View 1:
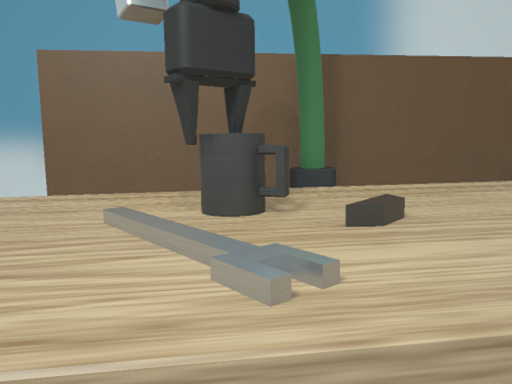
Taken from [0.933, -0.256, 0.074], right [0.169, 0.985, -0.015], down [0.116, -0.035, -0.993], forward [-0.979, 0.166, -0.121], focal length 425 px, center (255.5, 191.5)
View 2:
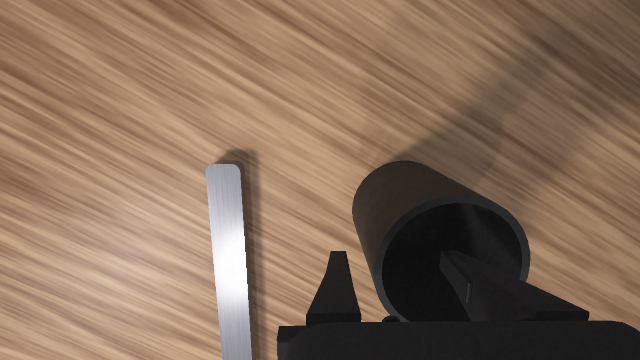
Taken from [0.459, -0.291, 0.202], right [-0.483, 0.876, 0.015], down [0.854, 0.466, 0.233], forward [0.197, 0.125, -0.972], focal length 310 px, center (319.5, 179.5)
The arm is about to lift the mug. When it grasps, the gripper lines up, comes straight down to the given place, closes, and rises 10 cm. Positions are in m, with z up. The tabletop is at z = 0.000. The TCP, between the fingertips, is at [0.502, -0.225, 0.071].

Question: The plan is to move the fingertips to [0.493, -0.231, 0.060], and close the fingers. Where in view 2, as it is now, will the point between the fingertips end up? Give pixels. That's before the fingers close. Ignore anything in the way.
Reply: [388, 229]

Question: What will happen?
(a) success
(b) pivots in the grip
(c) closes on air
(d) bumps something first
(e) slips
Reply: a

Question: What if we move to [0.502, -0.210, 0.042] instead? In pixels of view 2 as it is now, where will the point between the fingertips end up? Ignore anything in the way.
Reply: [402, 246]

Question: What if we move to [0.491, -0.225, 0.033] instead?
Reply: [387, 212]
